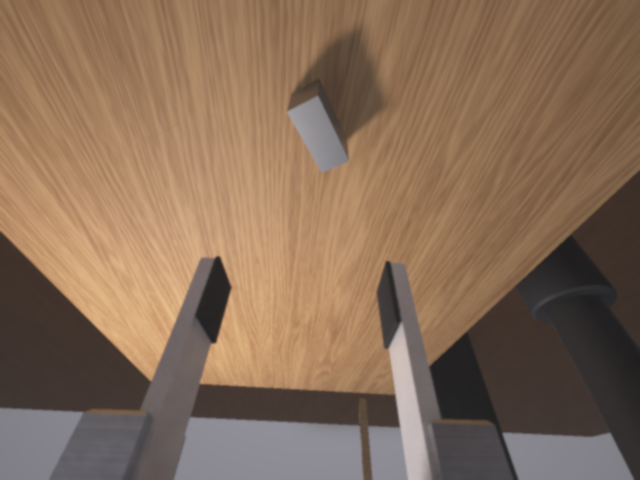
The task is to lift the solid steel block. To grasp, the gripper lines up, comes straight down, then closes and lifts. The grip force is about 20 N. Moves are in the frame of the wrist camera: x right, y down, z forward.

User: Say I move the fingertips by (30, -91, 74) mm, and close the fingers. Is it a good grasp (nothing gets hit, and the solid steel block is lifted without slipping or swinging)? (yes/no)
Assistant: no

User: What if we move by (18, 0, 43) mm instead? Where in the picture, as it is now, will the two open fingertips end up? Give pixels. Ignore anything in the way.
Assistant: (283, 263) and (395, 266)

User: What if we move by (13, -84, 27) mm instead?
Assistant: (271, 96) and (395, 100)

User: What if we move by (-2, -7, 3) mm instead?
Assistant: (224, 255) and (374, 259)

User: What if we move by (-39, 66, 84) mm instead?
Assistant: (210, 352) and (299, 355)

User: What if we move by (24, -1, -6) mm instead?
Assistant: (284, 272) and (446, 277)

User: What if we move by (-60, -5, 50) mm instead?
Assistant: (151, 254) and (258, 257)

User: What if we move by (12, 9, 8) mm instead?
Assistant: (260, 290) and (404, 294)

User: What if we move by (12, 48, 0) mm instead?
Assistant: (255, 391) and (409, 395)
